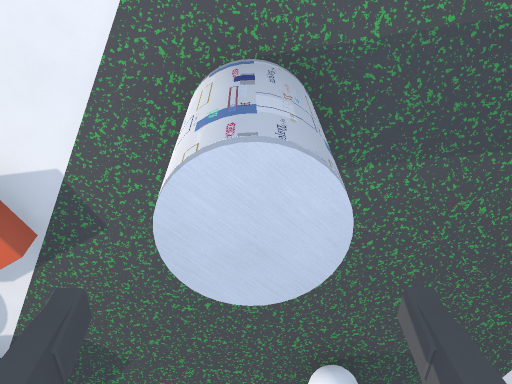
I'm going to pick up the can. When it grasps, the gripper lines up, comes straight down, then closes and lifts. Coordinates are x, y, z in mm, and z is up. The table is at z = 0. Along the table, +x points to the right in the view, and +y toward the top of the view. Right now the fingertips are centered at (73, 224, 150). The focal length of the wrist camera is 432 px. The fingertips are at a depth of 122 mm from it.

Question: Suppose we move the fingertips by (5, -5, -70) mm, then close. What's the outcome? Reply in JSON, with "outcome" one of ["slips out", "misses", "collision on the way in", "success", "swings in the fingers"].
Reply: {"outcome": "success"}
